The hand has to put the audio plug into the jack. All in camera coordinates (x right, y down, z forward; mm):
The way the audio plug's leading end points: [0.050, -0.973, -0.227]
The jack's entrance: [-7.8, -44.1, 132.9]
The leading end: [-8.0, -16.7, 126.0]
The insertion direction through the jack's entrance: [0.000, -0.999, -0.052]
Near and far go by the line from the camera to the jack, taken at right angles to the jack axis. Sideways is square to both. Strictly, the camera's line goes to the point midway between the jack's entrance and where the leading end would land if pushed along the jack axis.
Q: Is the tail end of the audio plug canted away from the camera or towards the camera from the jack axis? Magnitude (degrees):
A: Away, 10.3 degrees
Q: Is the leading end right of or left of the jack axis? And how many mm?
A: Left, 0.7 mm
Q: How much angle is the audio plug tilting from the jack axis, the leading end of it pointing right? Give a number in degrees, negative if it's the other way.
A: 2.2
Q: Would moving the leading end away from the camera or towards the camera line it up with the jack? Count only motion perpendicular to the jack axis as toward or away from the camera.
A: Away
